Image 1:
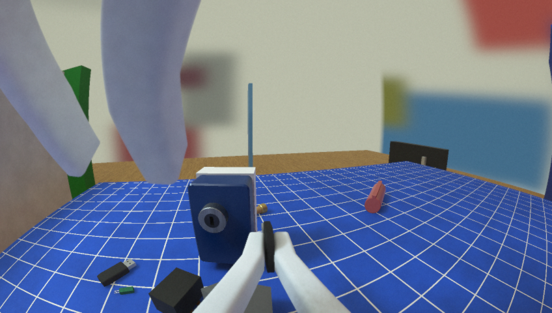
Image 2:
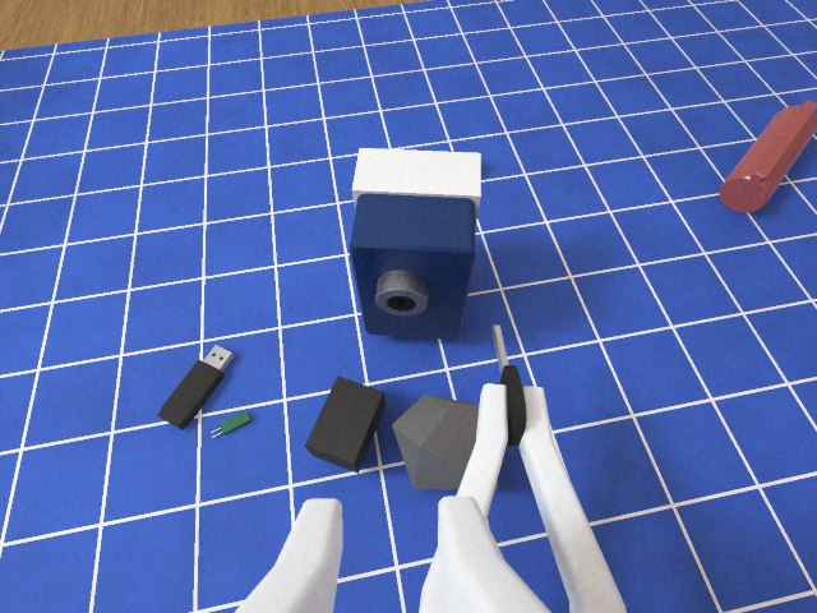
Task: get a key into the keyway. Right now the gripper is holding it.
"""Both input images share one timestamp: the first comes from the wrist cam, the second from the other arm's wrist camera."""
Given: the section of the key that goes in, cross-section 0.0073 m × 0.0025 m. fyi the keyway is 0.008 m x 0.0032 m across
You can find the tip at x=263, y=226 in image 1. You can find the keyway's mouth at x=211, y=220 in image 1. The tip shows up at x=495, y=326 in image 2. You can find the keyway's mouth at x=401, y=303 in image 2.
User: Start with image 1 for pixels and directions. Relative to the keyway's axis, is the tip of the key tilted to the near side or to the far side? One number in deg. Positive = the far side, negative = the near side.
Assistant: 15

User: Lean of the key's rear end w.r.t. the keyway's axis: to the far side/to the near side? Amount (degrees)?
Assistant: Near side, 15 degrees

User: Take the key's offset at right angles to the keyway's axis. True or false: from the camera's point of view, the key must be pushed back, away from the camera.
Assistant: True

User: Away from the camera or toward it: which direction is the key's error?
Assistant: Toward the camera.

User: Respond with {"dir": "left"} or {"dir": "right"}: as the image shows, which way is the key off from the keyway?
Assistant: {"dir": "right"}

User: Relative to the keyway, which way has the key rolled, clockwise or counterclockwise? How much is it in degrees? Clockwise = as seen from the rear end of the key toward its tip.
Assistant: Hard to tell from this view: somewhere between 16 degrees clockwise and 16 degrees counterclockwise. I'd look again from closer, or from another side.

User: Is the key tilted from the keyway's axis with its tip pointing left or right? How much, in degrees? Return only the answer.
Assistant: Left, 1 degree
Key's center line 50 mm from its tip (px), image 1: x=270, y=253
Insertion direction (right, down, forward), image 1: [-0.04, -0.17, 0.98]
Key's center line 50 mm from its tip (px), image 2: x=515, y=427
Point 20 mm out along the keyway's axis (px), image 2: x=397, y=342
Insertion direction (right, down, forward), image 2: [0.07, -0.86, 0.51]
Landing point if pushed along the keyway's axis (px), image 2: x=494, y=307
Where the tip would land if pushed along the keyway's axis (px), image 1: x=263, y=220

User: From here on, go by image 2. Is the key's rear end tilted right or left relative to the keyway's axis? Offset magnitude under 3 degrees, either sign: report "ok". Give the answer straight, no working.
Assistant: Right

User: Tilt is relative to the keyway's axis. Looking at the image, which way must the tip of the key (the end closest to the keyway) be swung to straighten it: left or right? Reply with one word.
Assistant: right
